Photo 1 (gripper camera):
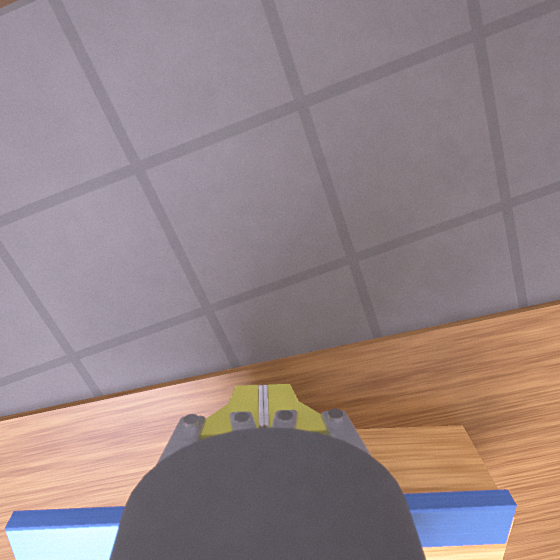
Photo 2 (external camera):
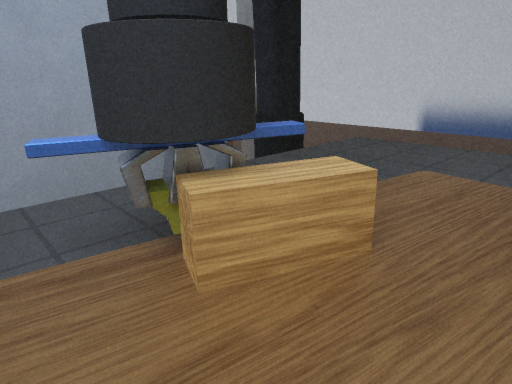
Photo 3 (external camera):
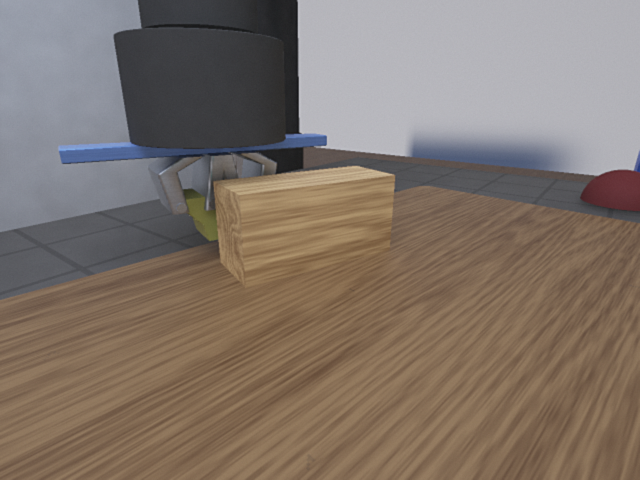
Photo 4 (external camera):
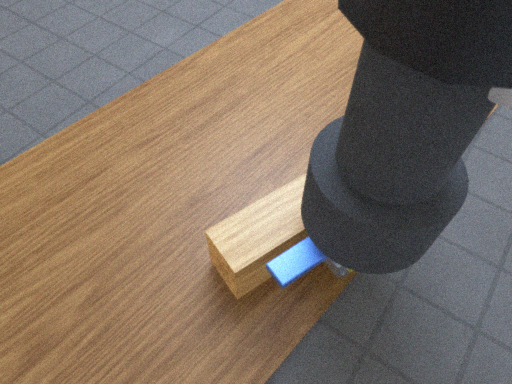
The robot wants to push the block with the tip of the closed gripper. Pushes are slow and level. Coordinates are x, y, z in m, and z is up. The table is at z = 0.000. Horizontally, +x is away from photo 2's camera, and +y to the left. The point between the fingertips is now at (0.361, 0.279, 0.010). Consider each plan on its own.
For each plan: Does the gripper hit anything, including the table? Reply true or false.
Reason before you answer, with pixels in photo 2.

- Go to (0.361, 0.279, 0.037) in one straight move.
Path of the gripper's tip: (188, 223) to (183, 172)
Height above the table: 0.010 m to 0.037 m
Nothing is in the way.
Answer: false

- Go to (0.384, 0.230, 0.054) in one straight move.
Path of the gripper's tip: (188, 223) to (278, 128)
Height above the table: 0.010 m to 0.054 m
Nothing is in the way.
Answer: false
